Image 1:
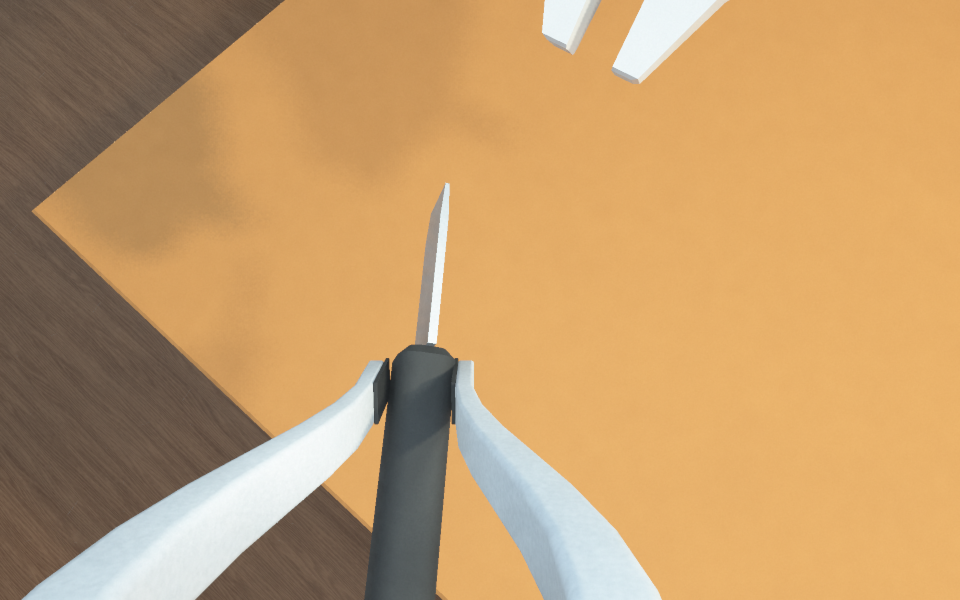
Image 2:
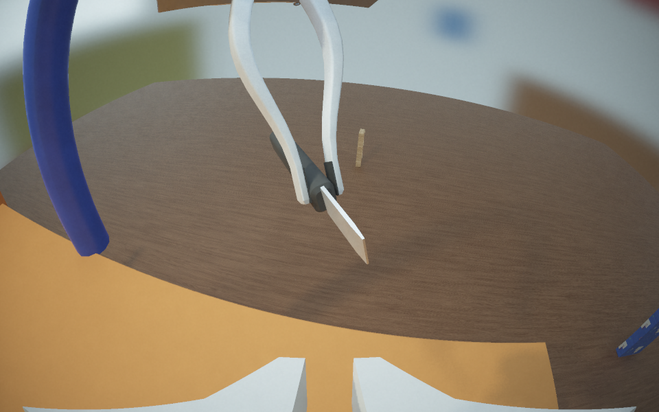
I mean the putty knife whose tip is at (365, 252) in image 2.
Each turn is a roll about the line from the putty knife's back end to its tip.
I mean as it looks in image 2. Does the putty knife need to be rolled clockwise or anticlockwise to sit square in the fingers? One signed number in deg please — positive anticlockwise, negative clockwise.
-16
